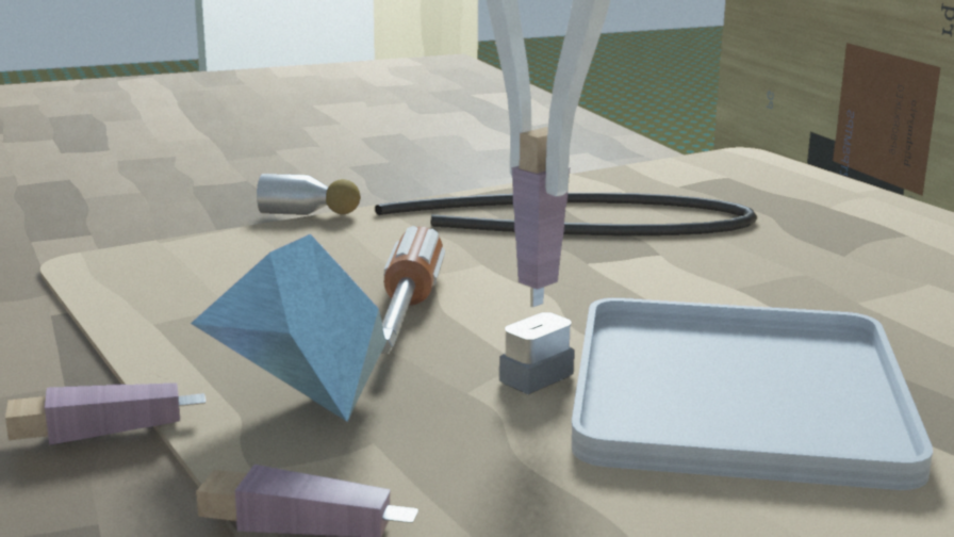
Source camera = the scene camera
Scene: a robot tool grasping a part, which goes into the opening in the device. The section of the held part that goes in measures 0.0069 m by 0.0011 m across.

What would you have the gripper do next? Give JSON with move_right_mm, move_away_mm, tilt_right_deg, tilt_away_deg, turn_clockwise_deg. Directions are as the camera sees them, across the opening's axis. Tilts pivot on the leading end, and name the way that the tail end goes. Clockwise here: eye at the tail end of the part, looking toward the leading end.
{"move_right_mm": -0.1, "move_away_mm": 0.1, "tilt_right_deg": 0, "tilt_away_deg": 0, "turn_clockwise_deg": 0}
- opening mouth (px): (536, 327)
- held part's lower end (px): (537, 305)
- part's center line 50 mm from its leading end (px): (540, 174)
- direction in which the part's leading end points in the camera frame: [-0.01, 0.94, 0.34]
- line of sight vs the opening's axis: 67°
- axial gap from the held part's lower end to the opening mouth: 8.8 mm
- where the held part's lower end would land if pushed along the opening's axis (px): (536, 327)
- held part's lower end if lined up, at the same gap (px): (537, 305)
